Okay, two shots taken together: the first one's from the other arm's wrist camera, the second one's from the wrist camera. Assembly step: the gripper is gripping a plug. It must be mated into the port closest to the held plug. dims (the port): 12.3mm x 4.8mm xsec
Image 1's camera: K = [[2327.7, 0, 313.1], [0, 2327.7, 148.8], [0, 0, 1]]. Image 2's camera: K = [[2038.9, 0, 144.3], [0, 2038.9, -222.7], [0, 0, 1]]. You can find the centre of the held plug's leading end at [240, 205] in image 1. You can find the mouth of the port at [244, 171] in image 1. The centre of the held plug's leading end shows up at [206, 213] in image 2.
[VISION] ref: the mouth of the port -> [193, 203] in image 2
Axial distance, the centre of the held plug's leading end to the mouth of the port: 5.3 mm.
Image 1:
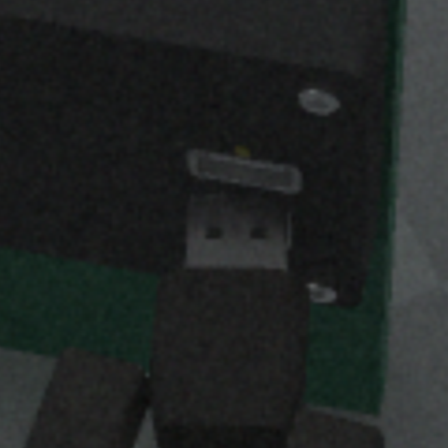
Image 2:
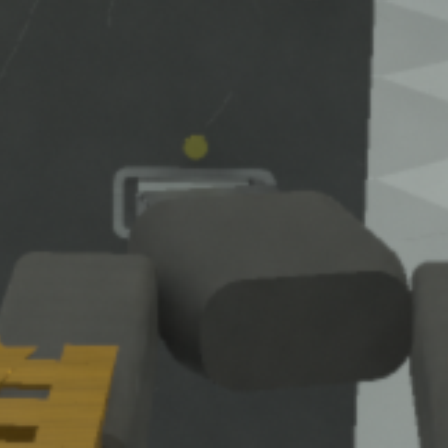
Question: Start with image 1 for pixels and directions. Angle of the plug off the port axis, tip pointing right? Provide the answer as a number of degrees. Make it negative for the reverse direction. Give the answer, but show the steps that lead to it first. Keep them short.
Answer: Tip at [240, 205]
30 mm back along its center line: [224, 419]
If it were straight, that would be at [185, 429]
The difference has a component of 35.1 px right
At about 8.77 px/mm, that's 35.1 / 8.77 = 4.0 mm
Its rear end leans asin(4.0 / 30) = 8° that way, so its tip points left
So: -8

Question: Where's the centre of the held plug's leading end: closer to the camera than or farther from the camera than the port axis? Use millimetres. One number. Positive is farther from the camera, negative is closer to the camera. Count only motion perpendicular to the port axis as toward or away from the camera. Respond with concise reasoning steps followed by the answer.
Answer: Image 1: tip at [240, 205], port at [244, 171]
Image 2: tip at [206, 213], port at [193, 203]
Let g be the gap along the axis, d the offset away from image 1's camera, and s the offset to the right in image 1
s ≈ 0.5 mm
In image 1 it looks 4.1 mm out along the axis: 0.88 g + 0.48 d = 4.1
In image 2 it looks 0.9 mm out along the axis: 0.36 g + 0.89 d + 0.29 s = 0.9
Solving: g = 5.4 mm, d = -1.3 mm
So: -1.3

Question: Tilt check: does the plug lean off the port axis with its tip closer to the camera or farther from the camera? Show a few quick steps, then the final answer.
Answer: If it were straight, the plug would be seen about 62° from end-on
It's seen about 54° from end-on
Its rear end leans 62 - 54 = 8° closer to the camera, so its tip points farther from the camera
So: farther

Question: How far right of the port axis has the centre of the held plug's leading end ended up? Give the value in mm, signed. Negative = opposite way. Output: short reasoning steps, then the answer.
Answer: Tip at [240, 205], port at [244, 171]
Gap along the axis ≈ 5.3 mm
Pushed straight in, it lands at [249, 167]
Its miss has a component of 4.4 px right
Scale that way ≈ 8.17 px/mm
Offset = 4.4 / 8.17 = 0.5 mm
So: +0.5

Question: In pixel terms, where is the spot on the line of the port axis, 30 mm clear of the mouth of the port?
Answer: [190, 390]

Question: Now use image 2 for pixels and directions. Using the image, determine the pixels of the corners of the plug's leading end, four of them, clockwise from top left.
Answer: [135, 191], [274, 182], [275, 235], [136, 244]

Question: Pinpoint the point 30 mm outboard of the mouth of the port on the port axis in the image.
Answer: [215, 352]

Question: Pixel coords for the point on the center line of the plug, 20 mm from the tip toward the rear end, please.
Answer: [262, 278]

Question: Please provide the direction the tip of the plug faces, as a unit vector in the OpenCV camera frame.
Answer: [-0.18, -0.03, 0.98]

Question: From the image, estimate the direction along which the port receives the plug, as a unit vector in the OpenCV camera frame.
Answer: [-0.03, -0.15, 0.99]

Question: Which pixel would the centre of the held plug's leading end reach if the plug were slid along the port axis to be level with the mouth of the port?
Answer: [202, 191]

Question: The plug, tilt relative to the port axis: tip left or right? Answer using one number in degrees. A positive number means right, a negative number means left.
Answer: -10
